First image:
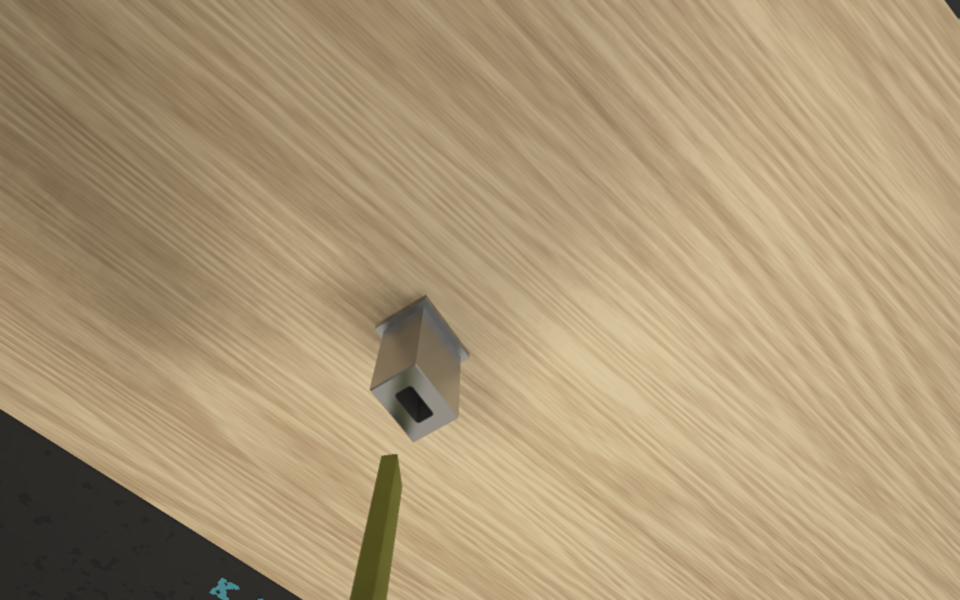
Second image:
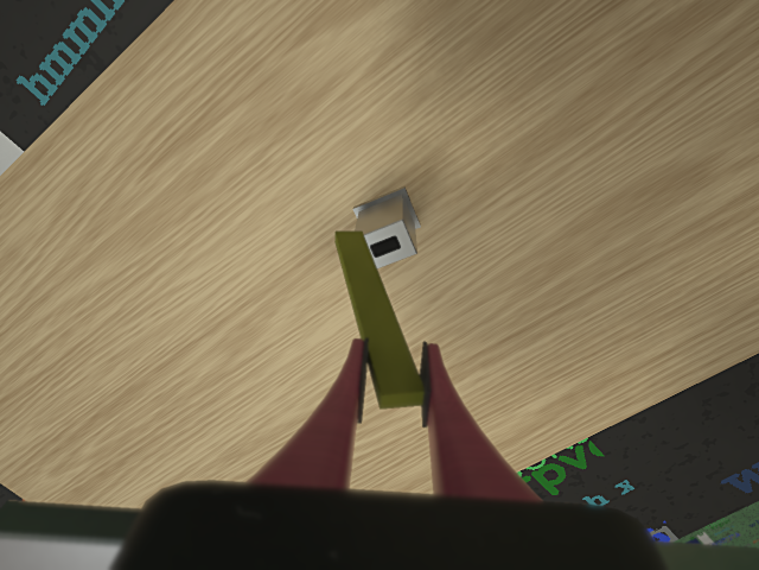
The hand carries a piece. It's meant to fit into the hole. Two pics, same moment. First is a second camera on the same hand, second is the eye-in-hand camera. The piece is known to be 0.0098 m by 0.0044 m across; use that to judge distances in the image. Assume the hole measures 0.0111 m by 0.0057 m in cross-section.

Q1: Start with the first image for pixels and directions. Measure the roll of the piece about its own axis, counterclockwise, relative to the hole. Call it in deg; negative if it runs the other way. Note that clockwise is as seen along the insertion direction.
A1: -26.5
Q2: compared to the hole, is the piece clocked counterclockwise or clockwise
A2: clockwise
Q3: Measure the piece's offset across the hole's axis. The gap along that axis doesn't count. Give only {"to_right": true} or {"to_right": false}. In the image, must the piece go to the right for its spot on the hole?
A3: {"to_right": true}
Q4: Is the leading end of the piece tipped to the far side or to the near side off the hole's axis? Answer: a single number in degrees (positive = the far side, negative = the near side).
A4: 13.2
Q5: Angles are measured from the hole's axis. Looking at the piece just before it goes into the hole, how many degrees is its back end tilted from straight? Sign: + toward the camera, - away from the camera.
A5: +13.2°
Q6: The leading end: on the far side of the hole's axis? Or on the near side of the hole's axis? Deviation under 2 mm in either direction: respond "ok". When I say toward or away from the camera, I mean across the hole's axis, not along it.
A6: far side
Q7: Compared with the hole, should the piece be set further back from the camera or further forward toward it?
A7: Further forward
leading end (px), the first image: (391, 471)
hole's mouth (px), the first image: (414, 404)
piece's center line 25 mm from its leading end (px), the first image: (383, 518)
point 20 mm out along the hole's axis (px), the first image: (408, 450)
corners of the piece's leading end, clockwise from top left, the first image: (381, 455), (397, 453), (402, 487), (386, 489)
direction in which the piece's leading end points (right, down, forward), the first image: [-0.04, -0.21, 0.98]
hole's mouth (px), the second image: (385, 246)
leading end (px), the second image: (348, 236)
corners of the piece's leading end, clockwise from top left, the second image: (334, 230), (362, 230), (361, 241), (334, 242)
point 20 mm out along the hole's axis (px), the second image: (384, 268)
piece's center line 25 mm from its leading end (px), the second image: (359, 269)
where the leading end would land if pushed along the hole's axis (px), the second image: (350, 226)
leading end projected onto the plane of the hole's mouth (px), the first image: (395, 447)
